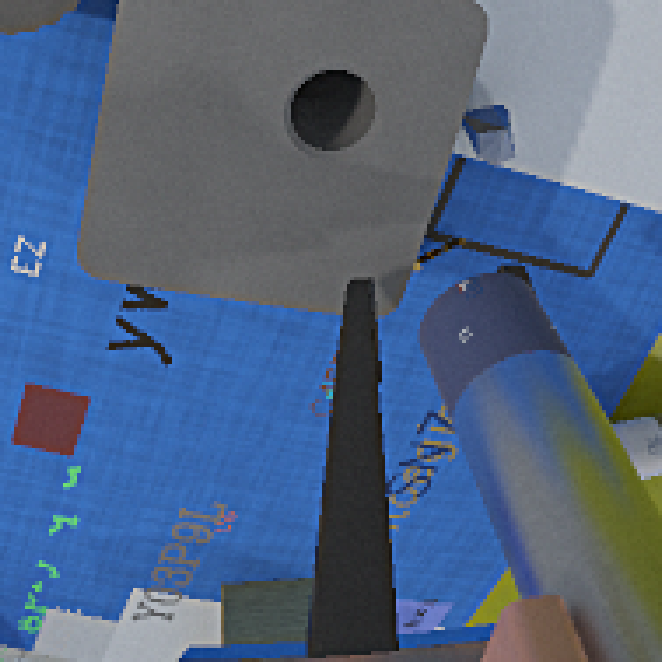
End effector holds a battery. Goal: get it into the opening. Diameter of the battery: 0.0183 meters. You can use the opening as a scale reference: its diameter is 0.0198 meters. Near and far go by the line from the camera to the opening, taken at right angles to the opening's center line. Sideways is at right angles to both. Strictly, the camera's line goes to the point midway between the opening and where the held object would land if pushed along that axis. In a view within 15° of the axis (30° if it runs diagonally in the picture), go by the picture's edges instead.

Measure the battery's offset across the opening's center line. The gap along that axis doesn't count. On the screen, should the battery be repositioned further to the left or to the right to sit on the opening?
It should be repositioned further to the left.
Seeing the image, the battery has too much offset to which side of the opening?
The right
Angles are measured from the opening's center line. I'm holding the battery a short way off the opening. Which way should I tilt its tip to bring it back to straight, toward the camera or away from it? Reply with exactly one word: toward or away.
away
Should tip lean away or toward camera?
away
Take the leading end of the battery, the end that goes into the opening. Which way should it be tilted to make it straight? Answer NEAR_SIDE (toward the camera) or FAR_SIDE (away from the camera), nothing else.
FAR_SIDE
